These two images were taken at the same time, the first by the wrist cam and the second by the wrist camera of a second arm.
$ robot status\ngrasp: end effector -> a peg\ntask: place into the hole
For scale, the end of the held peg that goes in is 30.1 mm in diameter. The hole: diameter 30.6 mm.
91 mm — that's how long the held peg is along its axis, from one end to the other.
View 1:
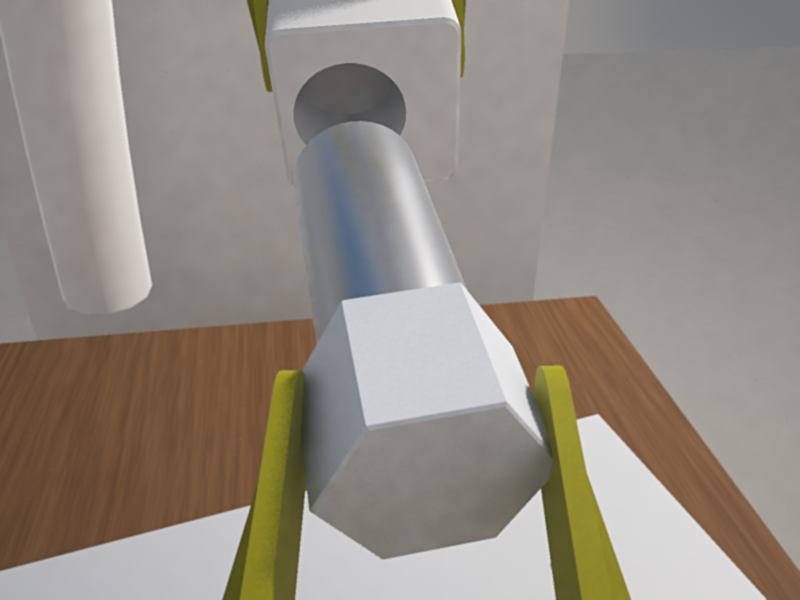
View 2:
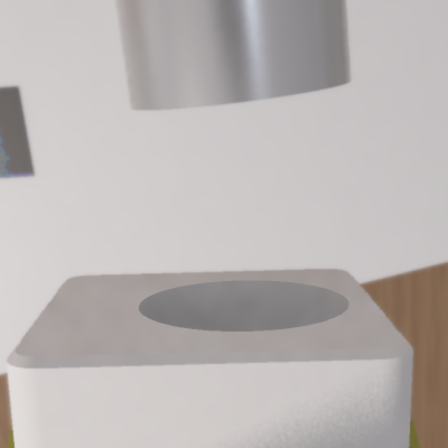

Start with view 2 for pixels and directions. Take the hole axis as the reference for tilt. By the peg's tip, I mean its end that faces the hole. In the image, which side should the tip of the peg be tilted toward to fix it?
Left

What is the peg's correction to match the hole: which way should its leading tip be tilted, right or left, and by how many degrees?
Left, 5 degrees

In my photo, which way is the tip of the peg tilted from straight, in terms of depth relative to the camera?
Away from the camera

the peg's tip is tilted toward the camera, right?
no

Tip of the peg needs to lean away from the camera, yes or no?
No
